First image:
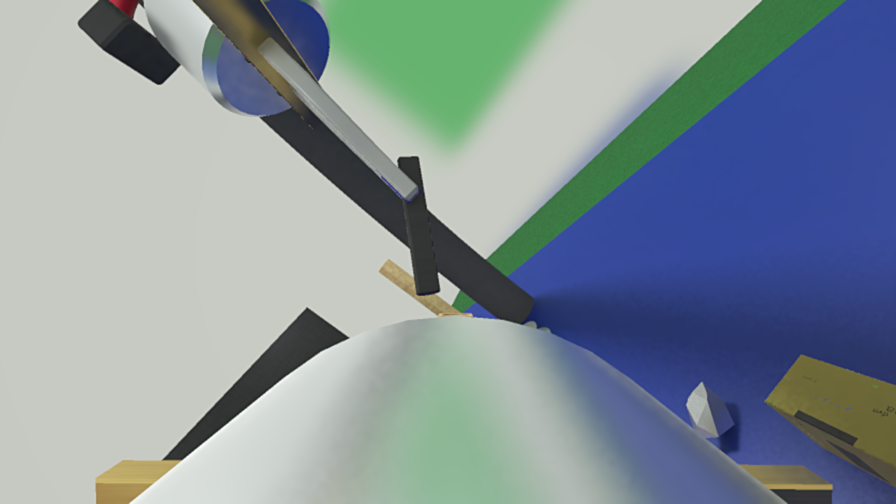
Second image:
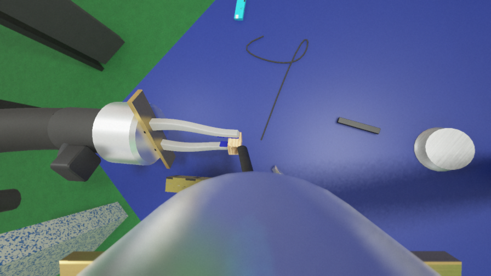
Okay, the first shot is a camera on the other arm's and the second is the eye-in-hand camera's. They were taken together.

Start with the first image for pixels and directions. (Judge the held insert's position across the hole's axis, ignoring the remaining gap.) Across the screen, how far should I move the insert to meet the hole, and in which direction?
13.3 mm to the right
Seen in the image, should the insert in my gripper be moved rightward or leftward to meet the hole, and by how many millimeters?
Rightward, 13.3 mm
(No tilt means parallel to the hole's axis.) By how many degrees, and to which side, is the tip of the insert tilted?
9° to the right
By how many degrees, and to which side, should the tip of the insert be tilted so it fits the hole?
9° to the left
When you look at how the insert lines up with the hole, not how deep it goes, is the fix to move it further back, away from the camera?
No
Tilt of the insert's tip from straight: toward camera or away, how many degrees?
Toward, 11°
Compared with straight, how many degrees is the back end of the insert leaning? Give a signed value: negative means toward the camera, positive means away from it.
+11°
